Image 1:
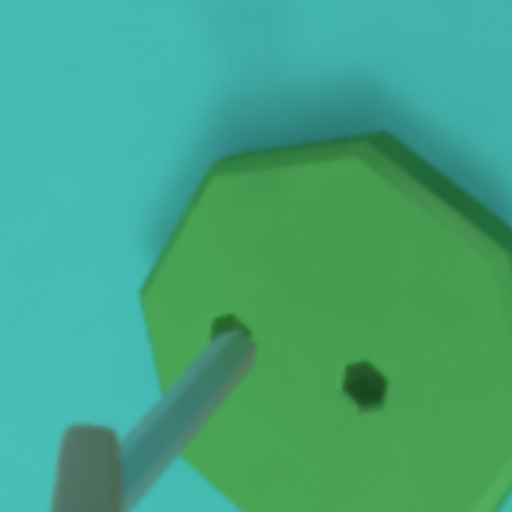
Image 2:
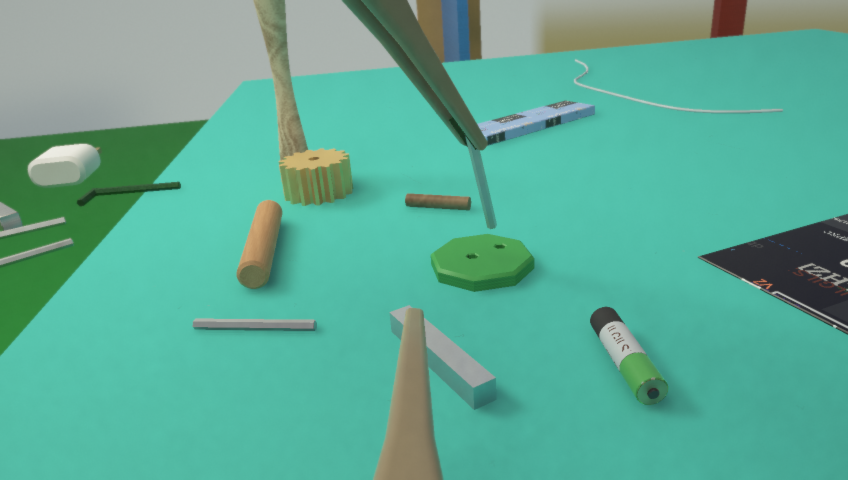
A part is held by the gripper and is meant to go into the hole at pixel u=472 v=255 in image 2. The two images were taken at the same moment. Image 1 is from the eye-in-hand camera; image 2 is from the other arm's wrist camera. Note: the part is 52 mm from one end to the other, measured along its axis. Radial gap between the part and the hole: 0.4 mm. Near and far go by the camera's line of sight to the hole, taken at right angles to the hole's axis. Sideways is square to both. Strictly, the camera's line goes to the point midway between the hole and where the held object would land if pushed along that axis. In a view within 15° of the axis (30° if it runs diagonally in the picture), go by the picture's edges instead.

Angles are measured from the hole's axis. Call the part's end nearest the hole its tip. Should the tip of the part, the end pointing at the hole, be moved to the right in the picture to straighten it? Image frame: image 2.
No
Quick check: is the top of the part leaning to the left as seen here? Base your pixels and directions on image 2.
Yes.
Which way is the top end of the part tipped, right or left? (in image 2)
It's tipped left.
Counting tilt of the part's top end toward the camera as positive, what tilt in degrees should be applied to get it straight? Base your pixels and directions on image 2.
-10°
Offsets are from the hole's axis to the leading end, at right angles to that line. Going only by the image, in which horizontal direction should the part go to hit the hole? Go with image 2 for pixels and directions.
Leftward
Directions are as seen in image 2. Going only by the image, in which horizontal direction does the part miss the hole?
Rightward
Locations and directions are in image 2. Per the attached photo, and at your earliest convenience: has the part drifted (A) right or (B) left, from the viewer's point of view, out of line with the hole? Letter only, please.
A
